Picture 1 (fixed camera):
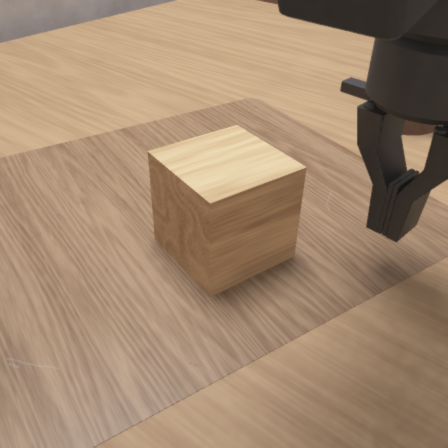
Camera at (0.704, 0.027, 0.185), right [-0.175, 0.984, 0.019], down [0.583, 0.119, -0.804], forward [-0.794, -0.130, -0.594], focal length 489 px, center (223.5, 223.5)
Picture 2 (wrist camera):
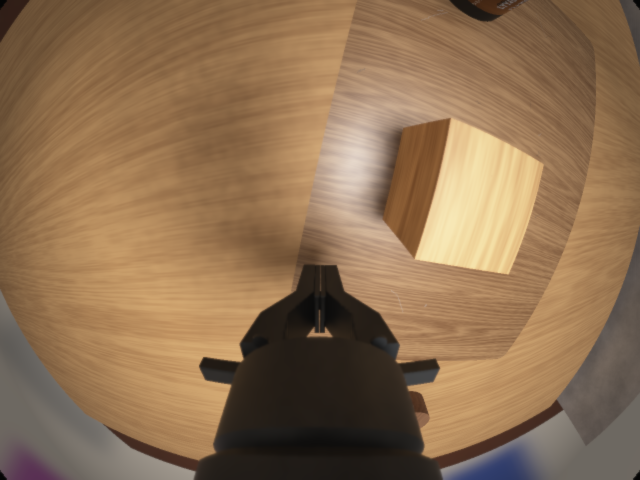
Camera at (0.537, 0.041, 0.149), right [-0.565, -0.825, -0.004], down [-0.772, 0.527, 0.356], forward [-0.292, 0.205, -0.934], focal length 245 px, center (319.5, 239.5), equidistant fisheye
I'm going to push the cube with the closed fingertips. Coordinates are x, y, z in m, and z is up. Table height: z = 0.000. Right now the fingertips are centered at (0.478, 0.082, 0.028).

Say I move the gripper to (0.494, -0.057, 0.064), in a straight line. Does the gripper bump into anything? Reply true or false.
true

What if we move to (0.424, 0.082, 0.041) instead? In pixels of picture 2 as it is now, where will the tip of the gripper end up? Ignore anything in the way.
(368, 351)
